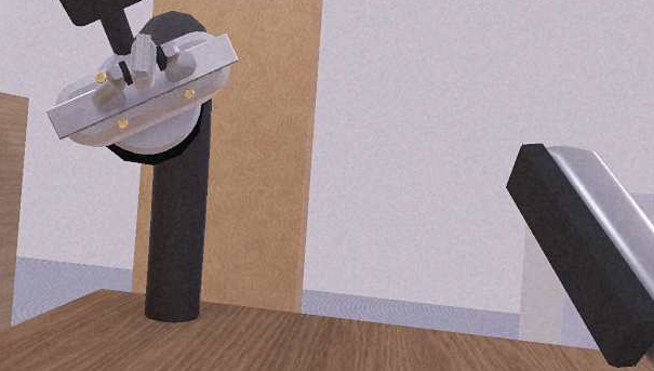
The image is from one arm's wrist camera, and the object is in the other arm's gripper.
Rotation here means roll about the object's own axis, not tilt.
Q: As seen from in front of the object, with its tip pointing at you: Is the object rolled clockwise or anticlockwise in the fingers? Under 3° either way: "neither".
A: Clockwise
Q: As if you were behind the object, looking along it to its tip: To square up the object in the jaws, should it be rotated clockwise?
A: Yes
